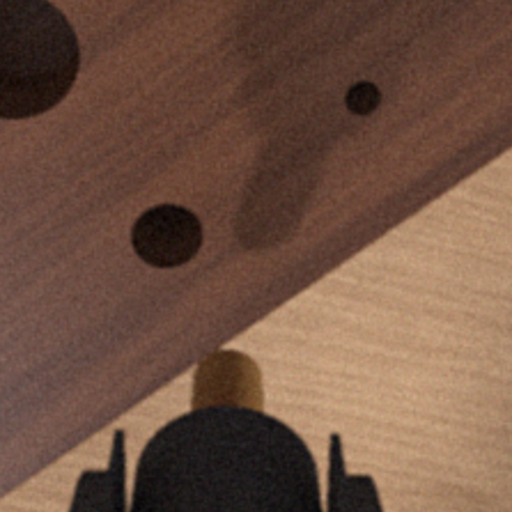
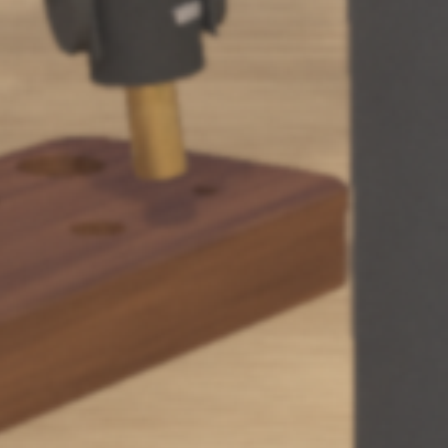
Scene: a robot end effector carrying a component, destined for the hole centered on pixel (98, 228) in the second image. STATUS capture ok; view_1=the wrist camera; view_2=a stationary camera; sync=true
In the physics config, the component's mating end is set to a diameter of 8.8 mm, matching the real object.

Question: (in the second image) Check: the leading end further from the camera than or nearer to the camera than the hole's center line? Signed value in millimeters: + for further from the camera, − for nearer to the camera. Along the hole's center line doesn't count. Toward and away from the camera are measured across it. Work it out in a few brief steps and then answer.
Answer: The second image: leading end at [161, 171], hole at [98, 228]
The first image: leading end at [227, 377], hole at [167, 236]
Let g be the gap along the axis, d the offset away from the second image's camera, and s the offset to the right in the second image
s ≈ 10.6 mm
In the second image it looks 9.5 mm out along the axis: 0.97 g + 0.26 d = 9.5
In the first image it looks 18.2 mm out along the axis: 0.49 g - 0.8 d + 0.34 s = 18.2
Solving: g = 12.6 mm, d = -10.5 mm
So: -10.5
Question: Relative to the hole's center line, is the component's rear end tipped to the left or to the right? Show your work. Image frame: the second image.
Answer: Leading end at [161, 171]
20 mm back along its center line: [146, 58]
If it were straight, that would be at [161, 56]
The difference has a component of 15.4 px to the left
At about 5.98 px/mm, that's 15.4 / 5.98 = 2.6 mm
Its rear end leans asin(2.6 / 20) = 7° that way, so its leading end points to the right
So: Left
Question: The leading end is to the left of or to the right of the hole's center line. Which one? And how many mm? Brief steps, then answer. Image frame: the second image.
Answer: Leading end at [161, 171], hole at [98, 228]
Gap along the axis ≈ 12.7 mm
Pushed straight in, it lands at [160, 244]
Its miss has a component of 62.1 px to the right
Scale that way ≈ 5.87 px/mm
Offset = 62.1 / 5.87 = 10.6 mm
So: 10.6 mm right
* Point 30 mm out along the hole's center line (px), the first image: [182, 384]
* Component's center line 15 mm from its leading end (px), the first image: [226, 466]
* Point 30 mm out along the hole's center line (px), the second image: [98, 58]
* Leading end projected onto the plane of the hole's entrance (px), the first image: [216, 318]
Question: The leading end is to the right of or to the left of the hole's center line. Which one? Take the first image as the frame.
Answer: Right
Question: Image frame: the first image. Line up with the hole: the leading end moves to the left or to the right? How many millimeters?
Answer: 5.1 mm left
